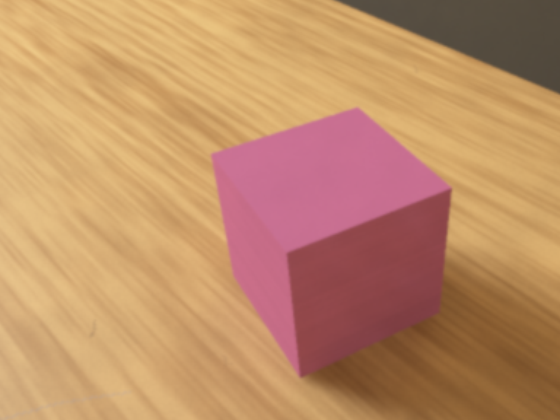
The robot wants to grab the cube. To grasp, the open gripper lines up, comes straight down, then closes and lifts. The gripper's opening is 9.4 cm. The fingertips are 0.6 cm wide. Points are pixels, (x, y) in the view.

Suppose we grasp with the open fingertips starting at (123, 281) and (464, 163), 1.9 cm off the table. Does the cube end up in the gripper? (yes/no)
yes
